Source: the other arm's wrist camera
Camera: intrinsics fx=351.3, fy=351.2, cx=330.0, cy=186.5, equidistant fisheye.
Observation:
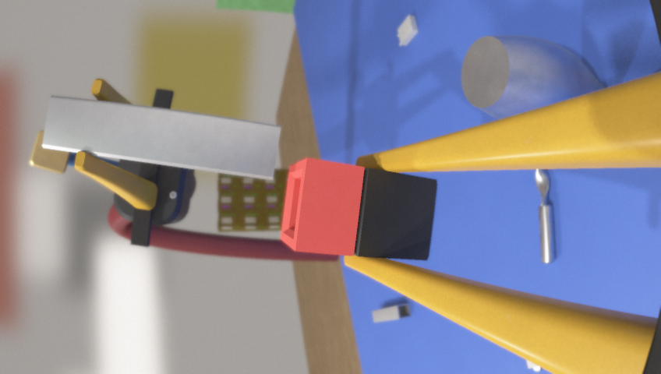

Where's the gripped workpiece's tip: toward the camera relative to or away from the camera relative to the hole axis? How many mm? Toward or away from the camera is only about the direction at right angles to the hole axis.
away, 6.8 mm

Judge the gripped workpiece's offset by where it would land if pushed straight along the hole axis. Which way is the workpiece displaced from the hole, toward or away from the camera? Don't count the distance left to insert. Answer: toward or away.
away

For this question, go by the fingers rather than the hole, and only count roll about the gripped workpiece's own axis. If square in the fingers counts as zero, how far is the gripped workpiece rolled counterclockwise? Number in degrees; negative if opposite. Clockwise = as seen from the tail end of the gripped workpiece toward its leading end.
-9

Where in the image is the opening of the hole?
[291, 203]

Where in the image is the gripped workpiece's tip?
[273, 153]

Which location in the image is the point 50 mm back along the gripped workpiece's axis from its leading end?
[147, 135]

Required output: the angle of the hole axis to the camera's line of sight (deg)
80°

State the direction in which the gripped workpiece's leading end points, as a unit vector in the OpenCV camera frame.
[0.95, 0.13, 0.28]

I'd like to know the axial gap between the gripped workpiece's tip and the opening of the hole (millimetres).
8.4 mm

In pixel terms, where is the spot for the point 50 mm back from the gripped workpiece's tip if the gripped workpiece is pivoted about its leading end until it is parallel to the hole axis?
[147, 135]

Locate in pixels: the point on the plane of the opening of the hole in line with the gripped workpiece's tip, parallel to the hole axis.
[295, 156]
